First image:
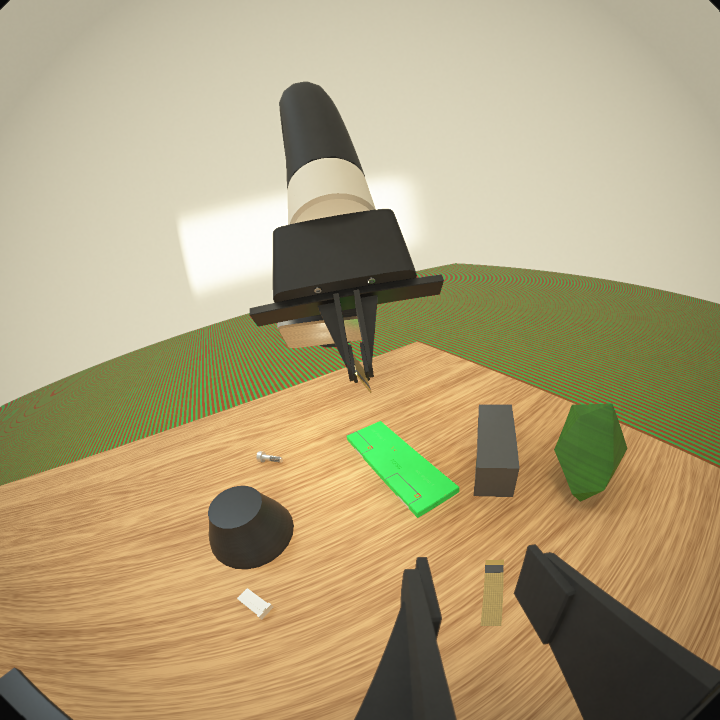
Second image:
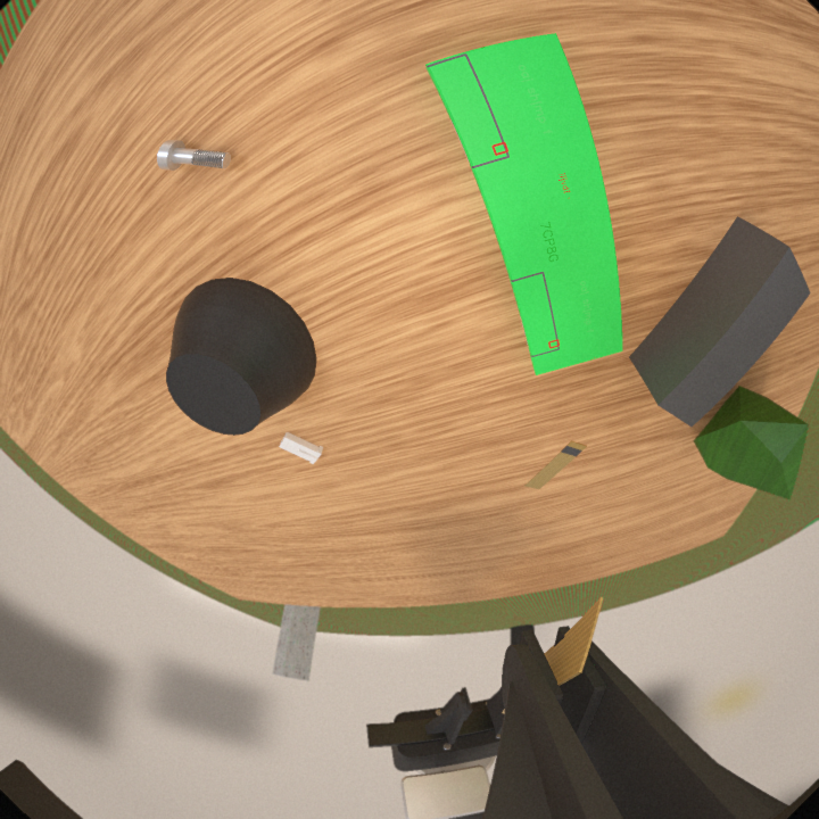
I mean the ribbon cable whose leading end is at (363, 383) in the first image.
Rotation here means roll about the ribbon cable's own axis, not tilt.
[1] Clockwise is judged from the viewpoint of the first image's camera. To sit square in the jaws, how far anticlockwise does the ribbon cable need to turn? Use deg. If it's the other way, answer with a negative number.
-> -27.8
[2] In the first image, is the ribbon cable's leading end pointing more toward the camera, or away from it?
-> toward
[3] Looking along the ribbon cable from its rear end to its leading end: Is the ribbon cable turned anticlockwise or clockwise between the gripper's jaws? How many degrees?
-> clockwise, 27.8 deg
